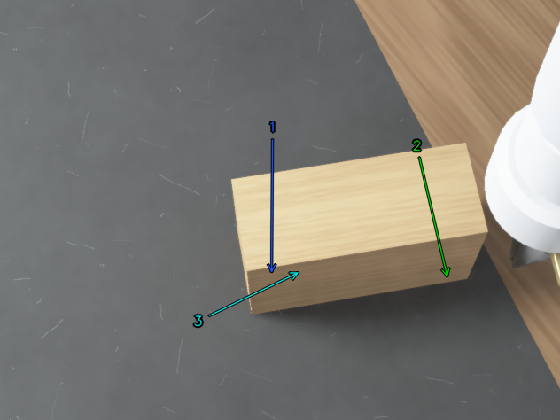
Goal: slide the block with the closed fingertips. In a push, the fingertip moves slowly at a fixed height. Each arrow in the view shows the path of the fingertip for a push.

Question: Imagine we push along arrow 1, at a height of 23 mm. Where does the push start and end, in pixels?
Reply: From [272, 139] to [271, 271]

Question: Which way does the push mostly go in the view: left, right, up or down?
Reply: down

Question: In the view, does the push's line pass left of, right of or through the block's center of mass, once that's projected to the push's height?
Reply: Left of it

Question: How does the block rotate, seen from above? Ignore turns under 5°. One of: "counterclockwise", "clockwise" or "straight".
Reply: counterclockwise
